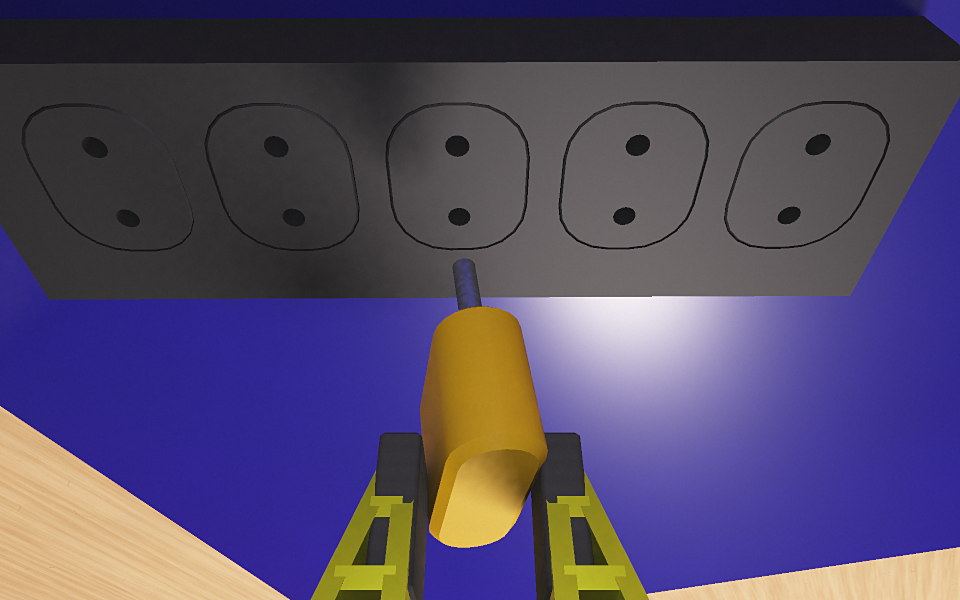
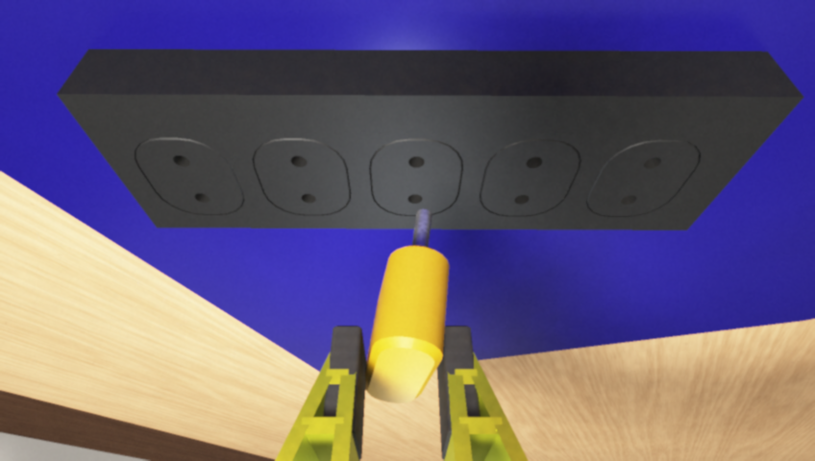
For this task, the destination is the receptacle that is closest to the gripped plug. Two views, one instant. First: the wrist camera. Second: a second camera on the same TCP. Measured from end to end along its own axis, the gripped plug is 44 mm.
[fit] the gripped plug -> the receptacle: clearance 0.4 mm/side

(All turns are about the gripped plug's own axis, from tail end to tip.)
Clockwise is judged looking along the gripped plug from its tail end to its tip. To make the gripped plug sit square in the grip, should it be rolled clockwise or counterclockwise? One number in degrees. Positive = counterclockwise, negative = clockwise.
10
